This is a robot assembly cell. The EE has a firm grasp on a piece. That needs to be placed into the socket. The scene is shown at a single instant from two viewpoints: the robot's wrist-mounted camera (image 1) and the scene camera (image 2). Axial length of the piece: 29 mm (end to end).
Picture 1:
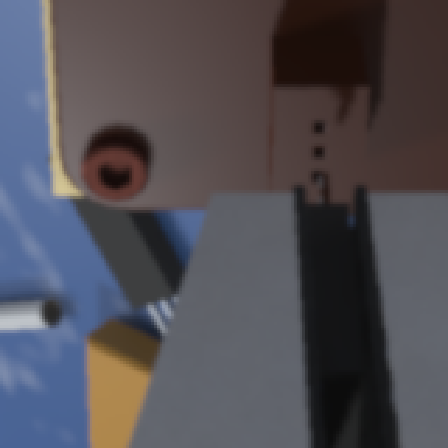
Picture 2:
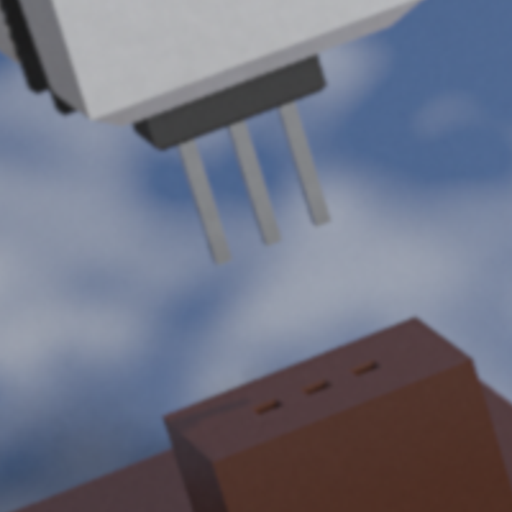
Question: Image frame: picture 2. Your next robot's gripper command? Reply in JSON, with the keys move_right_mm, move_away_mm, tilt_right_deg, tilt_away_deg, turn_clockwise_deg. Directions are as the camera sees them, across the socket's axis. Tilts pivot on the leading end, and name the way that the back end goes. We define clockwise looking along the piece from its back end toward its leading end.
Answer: {"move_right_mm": -0.1, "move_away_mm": 0.0, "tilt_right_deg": 0, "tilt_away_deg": 1, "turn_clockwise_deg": 0}
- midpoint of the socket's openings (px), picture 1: x=319, y=152
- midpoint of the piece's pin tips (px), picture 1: x=323, y=200
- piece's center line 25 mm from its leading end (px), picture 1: x=335, y=388
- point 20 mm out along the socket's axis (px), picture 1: x=330, y=286
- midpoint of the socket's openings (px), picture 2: x=316, y=387
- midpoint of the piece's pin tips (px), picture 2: x=272, y=241
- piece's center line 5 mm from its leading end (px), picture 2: x=242, y=145
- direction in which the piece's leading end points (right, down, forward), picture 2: [0.23, 0.90, 0.37]
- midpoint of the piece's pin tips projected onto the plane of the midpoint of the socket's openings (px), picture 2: x=317, y=386
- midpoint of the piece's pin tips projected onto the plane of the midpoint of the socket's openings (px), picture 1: x=318, y=153
